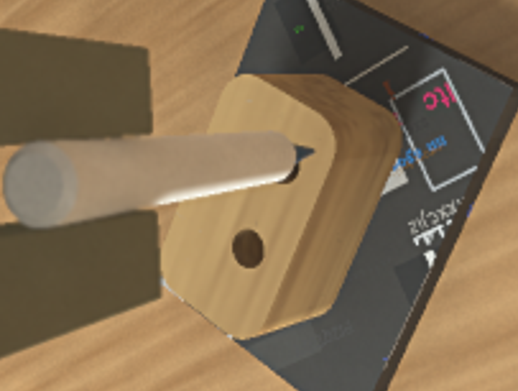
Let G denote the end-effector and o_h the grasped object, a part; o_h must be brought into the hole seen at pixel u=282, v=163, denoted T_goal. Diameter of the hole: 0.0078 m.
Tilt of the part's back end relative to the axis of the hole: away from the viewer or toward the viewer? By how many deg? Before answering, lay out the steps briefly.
Tip at (312, 151)
50 mm back along its center line: (222, 162)
If it were straight, that would be at (128, 171)
The difference has a component of 83.0 px toward the viewer
At about 5.38 px/mm, that's 83.0 / 5.38 = 15.4 mm
Its back end leans asin(15.4 / 50) = 18° that way, so its tip points away from the viewer
So: 18 deg toward
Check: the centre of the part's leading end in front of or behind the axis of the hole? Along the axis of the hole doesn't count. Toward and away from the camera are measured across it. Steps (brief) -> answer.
Tip at (312, 151), hole at (282, 163)
Gap along the axis ≈ 4.7 mm
Pushed straight in, it lands at (325, 149)
Its miss has a component of 44.5 px toward the viewer
Scale that way ≈ 4.46 px/mm
Offset = 44.5 / 4.46 = 10.0 mm
So: In front
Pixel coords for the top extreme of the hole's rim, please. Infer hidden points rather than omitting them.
(280, 143)
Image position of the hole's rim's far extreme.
(266, 165)
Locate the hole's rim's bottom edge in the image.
(285, 184)
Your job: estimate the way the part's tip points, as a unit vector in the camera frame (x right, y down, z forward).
[0.34, 0.04, 0.94]
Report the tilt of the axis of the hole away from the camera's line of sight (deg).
34
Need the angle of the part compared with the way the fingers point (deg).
18
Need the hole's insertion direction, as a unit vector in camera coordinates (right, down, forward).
[0.61, 0.00, 0.79]
